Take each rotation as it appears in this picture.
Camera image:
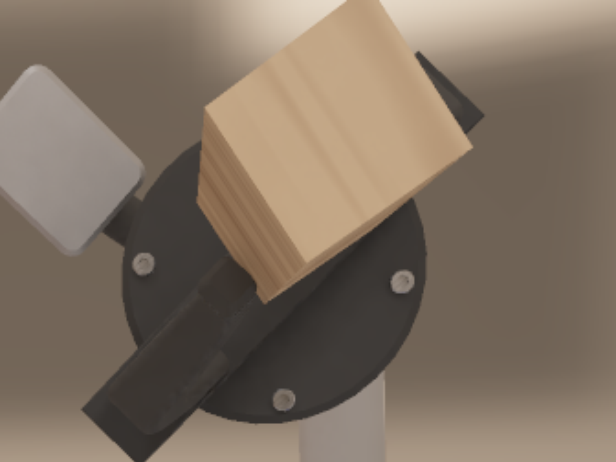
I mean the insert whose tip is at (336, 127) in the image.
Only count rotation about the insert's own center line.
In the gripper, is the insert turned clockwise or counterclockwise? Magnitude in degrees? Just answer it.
Clockwise, 12°
